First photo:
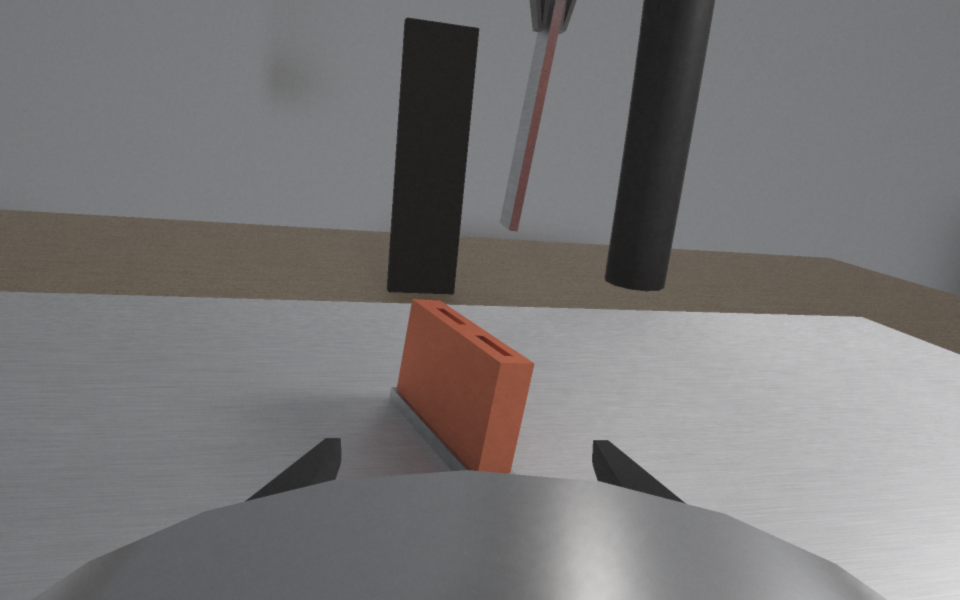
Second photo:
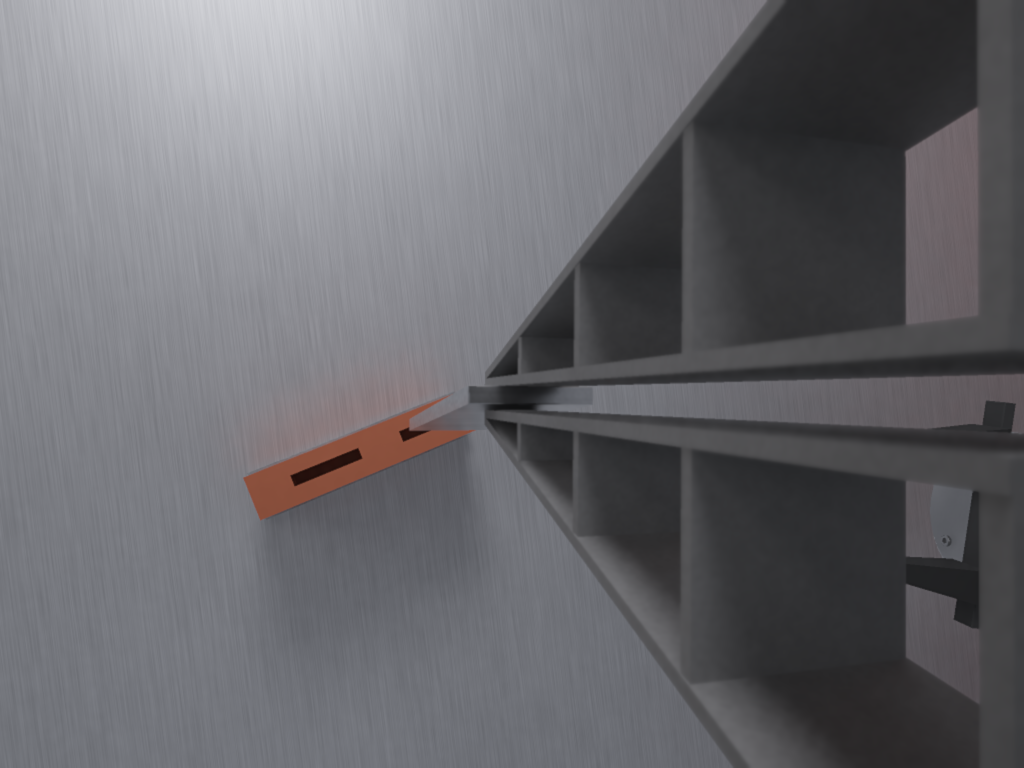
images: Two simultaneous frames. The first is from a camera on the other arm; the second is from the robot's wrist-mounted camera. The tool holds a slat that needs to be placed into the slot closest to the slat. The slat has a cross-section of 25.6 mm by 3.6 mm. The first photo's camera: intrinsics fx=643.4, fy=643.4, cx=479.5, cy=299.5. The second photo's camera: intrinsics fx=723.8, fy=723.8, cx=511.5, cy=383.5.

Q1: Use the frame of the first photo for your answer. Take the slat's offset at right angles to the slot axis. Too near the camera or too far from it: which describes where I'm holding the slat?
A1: Too far from it.
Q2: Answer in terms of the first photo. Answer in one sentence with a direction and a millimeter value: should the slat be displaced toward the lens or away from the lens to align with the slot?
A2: It should be displaced 1.7 mm toward the lens.
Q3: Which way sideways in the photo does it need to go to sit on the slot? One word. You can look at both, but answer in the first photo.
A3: right
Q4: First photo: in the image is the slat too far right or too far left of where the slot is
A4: too far left
